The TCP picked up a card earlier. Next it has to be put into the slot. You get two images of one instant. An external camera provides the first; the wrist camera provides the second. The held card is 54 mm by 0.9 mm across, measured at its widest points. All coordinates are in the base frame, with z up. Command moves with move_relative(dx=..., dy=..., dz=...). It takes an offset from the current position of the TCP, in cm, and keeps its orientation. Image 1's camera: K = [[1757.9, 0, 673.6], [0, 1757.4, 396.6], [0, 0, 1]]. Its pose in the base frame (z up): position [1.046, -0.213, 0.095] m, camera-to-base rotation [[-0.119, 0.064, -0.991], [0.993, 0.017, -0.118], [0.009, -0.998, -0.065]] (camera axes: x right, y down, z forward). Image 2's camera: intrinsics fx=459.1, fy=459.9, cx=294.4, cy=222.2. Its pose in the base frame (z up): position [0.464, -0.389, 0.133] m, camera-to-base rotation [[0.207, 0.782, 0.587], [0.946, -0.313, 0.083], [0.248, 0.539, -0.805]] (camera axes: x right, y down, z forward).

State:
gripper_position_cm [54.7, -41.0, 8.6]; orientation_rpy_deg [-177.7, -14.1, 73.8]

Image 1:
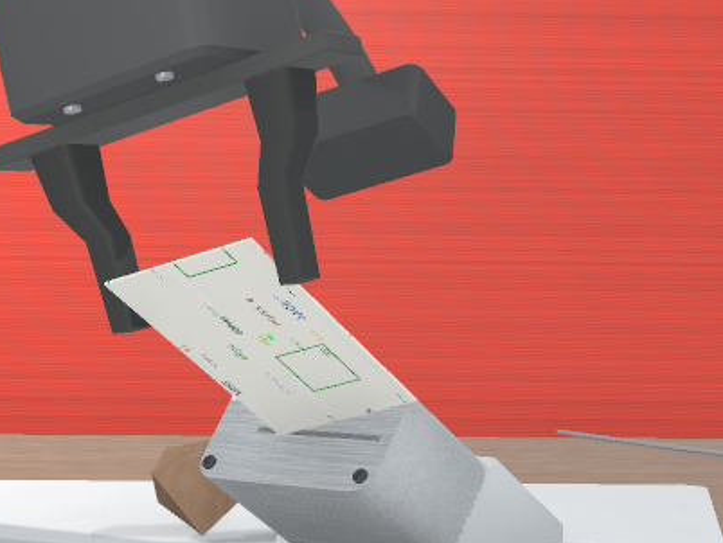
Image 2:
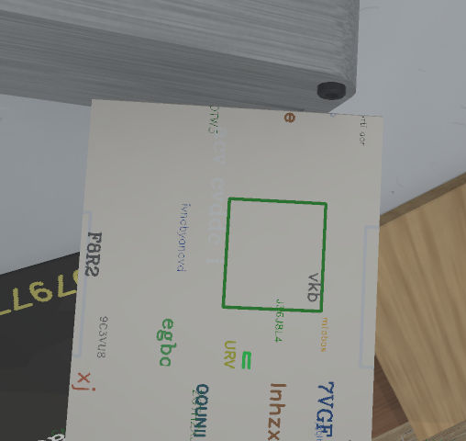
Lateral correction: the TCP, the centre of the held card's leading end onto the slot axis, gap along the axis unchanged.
move_relative(dx=-0.3, dy=-1.3, dz=-0.4)

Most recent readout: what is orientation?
[-177.7, -14.1, 73.8]
